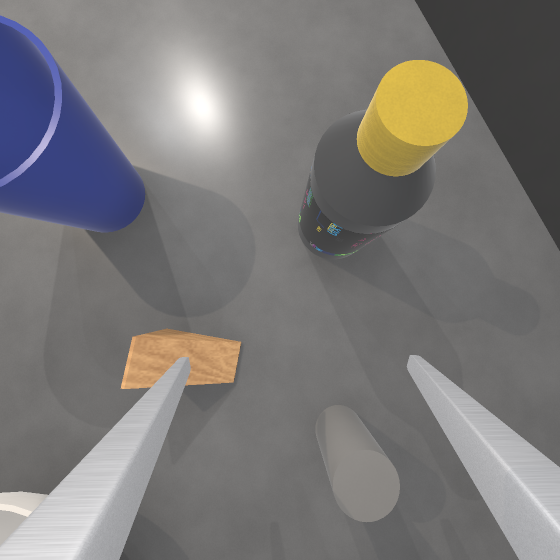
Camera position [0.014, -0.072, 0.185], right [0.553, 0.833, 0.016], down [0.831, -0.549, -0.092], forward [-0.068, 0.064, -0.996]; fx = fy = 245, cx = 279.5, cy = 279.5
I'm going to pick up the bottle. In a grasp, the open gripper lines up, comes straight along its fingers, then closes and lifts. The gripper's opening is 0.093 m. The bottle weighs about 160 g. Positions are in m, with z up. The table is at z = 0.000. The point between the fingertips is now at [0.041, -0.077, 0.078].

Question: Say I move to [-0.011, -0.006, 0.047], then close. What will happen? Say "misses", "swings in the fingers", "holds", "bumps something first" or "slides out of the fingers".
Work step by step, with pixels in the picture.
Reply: Open fingertips: [265, 204] and [424, 204]
Their height above the table: 0.047 m
Way in: clear.
The fingers overlap it by 0.045 m from their tips.
Width at the pads: 0.053 m
Once gripped, the pads press on it head-on.
Weight: about 160 g
Center of mass: [352, 198]
The pads can hold that.
Answer: holds

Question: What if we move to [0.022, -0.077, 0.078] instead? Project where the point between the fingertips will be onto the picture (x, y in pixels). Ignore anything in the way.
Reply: [274, 323]

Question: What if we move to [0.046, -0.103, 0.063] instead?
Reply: [257, 393]

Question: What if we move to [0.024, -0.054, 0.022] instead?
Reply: [306, 299]

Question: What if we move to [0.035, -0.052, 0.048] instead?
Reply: [326, 314]
